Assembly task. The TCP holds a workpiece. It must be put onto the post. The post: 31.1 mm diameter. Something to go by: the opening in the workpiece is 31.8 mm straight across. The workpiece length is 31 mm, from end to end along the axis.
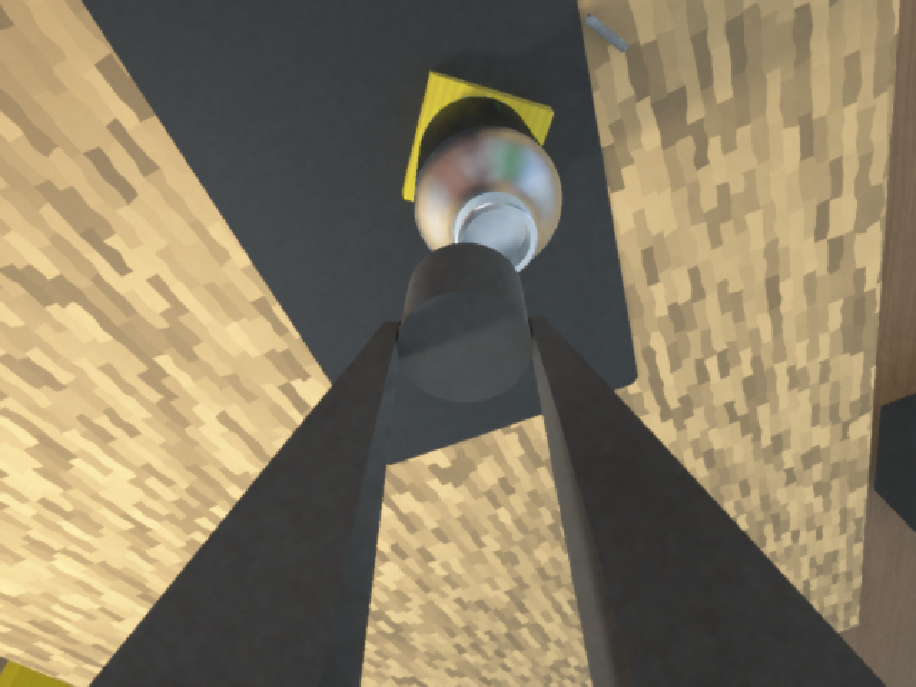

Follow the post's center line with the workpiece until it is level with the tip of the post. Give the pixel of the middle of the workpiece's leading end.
[460, 245]
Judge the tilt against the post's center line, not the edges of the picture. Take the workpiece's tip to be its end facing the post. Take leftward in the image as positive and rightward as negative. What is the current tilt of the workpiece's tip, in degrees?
-3°
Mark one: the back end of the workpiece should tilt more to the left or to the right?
right
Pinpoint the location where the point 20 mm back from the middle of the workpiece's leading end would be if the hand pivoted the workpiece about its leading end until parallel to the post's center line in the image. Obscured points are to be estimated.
[468, 329]
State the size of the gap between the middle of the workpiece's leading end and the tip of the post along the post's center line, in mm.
39 mm
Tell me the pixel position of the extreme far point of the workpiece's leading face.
[474, 341]
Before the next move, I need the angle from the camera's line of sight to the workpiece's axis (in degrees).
29 degrees
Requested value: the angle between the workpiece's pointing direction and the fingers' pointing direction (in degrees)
2 degrees
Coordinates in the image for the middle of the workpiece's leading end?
[465, 295]
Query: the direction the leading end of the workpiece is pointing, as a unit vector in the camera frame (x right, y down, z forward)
[0.02, -0.56, 0.83]
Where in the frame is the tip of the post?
[496, 242]
